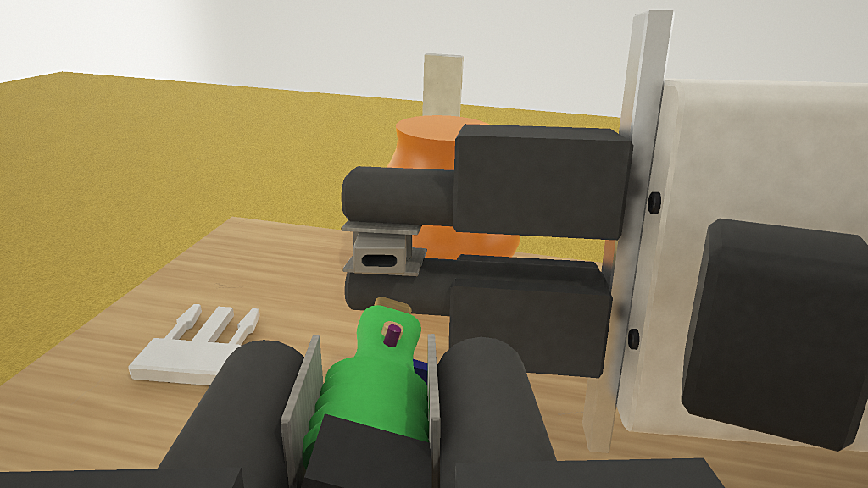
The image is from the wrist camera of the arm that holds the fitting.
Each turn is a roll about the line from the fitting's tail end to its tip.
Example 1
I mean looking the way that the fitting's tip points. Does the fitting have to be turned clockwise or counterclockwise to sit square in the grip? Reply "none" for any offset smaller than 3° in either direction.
counterclockwise
